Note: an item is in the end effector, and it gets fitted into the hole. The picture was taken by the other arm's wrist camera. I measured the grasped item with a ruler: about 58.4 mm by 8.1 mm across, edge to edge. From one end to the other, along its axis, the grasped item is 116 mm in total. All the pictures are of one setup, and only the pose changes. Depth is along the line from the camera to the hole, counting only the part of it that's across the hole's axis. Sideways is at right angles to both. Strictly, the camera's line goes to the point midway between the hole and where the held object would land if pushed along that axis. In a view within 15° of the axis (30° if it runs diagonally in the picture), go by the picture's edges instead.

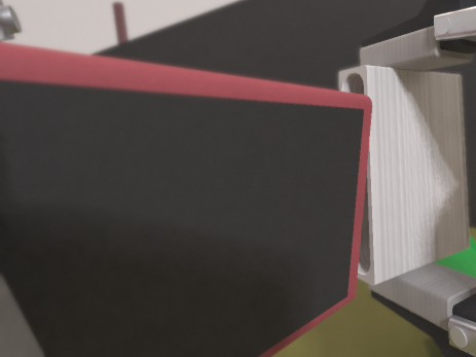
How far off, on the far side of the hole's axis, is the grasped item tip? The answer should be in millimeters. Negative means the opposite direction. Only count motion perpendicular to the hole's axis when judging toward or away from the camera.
-4
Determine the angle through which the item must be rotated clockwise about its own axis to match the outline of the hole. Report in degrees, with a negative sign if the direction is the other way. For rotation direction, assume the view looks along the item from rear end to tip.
-7
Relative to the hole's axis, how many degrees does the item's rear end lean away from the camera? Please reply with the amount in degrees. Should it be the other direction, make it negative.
-17
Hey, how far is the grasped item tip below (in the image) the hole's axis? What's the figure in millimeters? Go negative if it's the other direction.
7
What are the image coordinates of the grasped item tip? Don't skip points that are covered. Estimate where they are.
(353,196)
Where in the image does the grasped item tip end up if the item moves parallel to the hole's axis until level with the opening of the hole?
(367,194)

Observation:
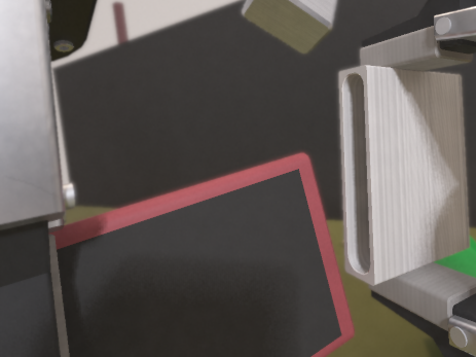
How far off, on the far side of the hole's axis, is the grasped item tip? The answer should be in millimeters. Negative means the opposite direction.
14
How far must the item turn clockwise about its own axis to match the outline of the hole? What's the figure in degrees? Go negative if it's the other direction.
7
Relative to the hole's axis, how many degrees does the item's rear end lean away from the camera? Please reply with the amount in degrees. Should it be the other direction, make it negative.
6
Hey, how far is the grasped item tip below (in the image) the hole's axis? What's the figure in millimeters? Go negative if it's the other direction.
19
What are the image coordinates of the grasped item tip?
(327,242)
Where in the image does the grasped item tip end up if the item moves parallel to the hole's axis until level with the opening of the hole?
(341,238)

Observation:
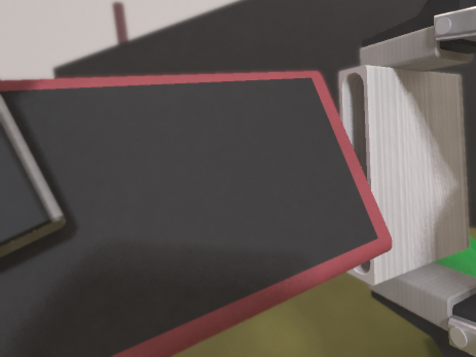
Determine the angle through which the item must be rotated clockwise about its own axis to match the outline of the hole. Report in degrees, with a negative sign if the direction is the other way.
27
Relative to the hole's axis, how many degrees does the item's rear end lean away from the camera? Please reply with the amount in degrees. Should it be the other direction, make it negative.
0
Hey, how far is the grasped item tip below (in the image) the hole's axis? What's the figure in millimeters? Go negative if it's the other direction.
-6
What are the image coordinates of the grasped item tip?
(347,153)
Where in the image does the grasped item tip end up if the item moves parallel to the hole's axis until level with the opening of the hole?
(355,152)

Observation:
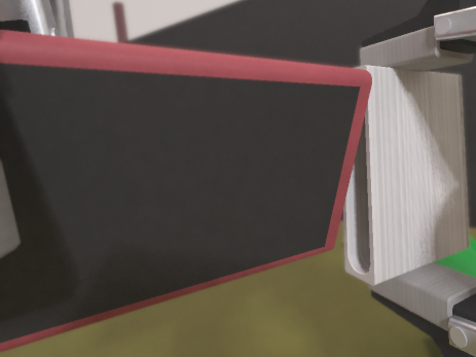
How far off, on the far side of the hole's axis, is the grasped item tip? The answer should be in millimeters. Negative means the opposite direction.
1
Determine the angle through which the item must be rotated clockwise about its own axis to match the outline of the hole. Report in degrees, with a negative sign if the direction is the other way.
-21
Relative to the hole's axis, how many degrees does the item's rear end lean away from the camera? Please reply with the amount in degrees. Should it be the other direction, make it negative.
-2
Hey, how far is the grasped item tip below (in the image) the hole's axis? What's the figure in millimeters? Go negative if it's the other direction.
-3
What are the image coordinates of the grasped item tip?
(345,163)
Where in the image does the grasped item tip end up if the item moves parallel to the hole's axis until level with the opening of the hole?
(353,163)

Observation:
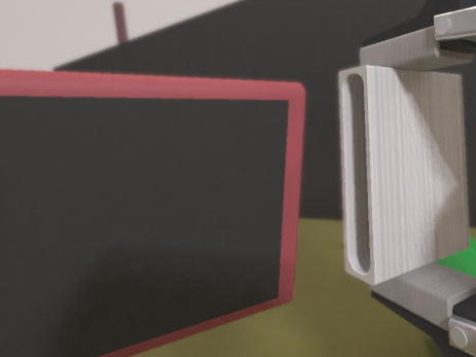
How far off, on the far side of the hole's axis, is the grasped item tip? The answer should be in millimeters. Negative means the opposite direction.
-1
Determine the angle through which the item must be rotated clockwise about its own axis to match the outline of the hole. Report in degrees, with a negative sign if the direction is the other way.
-11
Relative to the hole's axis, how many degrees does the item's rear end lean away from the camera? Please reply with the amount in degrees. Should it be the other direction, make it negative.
2
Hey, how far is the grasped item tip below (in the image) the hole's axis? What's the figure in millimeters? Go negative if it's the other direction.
4
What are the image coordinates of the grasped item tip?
(294,193)
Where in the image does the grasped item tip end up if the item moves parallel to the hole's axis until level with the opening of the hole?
(360,183)

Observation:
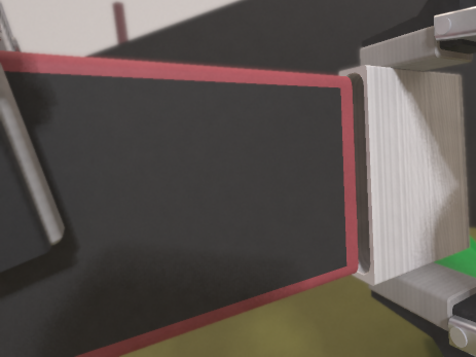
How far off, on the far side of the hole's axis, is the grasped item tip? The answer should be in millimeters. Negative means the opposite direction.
0
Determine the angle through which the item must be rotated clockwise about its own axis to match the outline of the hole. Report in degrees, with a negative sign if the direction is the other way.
0
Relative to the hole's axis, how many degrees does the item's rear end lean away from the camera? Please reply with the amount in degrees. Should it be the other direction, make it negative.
0
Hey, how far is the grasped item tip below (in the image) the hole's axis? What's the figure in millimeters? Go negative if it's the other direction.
0
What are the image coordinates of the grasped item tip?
(348,172)
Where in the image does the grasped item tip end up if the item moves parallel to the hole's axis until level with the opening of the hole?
(355,171)

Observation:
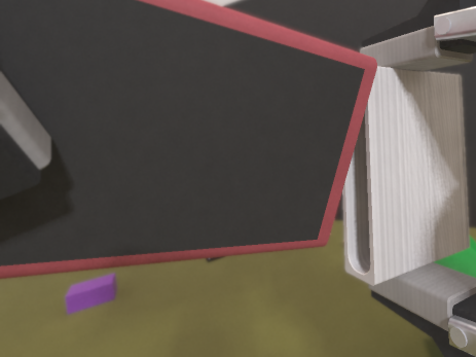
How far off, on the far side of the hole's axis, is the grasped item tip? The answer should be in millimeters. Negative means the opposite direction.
-2
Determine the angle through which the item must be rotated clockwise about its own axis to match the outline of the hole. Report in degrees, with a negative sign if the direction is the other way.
-17
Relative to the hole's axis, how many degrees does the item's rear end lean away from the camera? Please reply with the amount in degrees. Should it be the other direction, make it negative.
-3
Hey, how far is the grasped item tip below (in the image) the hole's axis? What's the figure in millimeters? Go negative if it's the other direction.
-6
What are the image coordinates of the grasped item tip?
(345,153)
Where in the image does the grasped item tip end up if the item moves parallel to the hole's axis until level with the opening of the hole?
(357,152)

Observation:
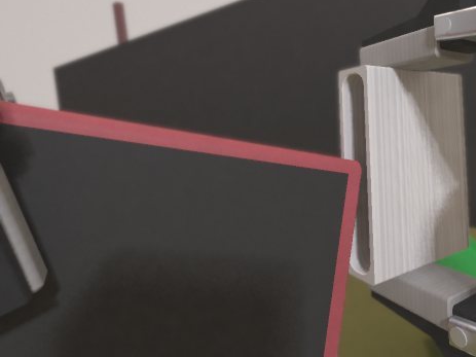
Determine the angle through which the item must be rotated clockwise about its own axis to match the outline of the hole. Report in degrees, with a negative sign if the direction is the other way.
0
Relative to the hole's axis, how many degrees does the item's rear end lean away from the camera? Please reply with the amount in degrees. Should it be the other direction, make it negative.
1
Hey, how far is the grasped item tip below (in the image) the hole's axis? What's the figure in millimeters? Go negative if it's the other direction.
24
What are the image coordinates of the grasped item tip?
(343,261)
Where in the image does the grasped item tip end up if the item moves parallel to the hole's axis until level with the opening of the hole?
(359,255)
